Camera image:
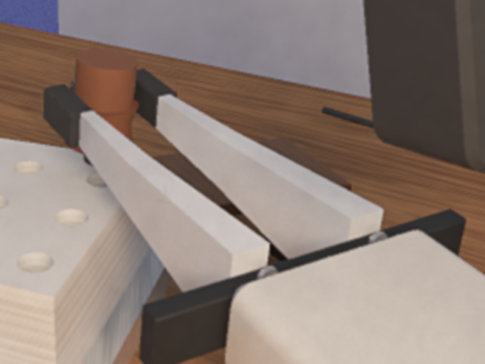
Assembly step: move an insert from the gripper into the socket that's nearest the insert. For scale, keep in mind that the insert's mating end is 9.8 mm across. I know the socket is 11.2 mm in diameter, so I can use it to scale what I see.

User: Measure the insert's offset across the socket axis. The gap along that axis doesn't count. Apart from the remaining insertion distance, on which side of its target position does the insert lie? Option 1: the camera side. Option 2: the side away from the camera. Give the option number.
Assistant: 2
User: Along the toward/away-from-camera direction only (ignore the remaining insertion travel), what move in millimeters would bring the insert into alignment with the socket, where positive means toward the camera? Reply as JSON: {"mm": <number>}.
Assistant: {"mm": 4.5}
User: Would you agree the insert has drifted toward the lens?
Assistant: No
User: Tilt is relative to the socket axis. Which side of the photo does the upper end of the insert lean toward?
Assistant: The right.
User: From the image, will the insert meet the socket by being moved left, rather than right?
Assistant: No
